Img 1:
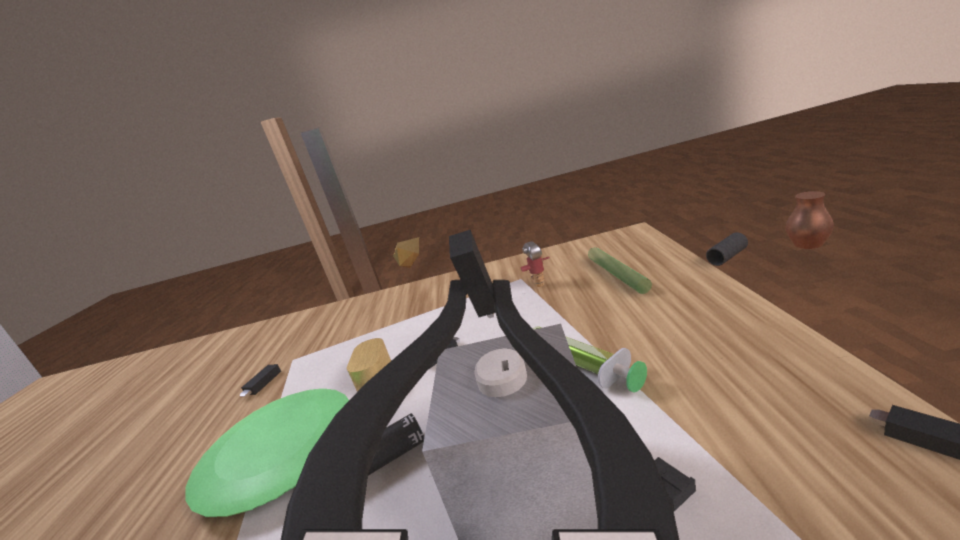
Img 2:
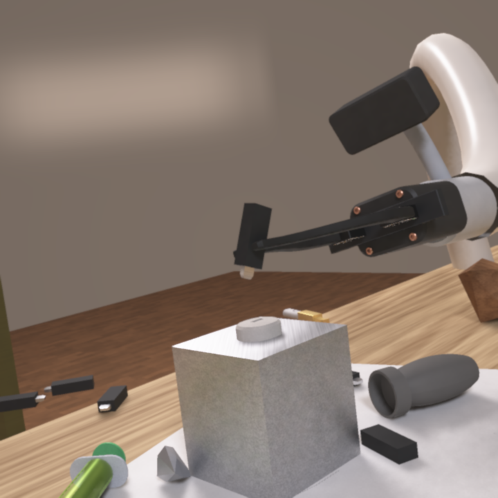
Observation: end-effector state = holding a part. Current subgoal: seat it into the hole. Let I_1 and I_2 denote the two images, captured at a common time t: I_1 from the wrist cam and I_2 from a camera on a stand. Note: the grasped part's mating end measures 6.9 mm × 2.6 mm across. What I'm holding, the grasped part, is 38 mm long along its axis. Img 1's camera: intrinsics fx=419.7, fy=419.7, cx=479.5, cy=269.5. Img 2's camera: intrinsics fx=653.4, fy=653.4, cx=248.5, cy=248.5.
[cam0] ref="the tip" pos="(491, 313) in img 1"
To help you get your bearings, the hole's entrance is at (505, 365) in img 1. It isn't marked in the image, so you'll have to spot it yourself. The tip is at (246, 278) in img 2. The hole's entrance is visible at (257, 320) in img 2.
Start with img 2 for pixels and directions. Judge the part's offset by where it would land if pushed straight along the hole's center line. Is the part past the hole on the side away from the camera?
No
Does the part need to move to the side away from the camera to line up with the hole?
Yes
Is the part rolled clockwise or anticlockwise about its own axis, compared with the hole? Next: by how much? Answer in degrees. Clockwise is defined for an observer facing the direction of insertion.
0°
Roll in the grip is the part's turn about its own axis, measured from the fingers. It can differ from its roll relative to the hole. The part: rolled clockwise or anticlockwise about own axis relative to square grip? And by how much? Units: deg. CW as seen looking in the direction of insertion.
Anticlockwise, 5°
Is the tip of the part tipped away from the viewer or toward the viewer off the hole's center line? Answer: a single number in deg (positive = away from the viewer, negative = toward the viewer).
-11
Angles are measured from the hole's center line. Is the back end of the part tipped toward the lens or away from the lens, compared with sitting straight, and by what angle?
Away from the lens, 11°
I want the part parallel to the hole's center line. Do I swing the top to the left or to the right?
Left
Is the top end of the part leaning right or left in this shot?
Right.
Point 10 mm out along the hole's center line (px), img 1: (499, 345)
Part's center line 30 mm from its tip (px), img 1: (467, 259)
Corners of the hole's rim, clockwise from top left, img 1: (501, 361), (507, 359), (508, 370), (502, 371)
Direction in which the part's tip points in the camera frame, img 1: [0.30, 0.70, 0.65]
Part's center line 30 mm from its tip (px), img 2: (255, 220)
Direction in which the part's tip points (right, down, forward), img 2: [-0.17, 0.98, -0.08]
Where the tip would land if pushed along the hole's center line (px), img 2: (251, 322)
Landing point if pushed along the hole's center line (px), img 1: (504, 359)
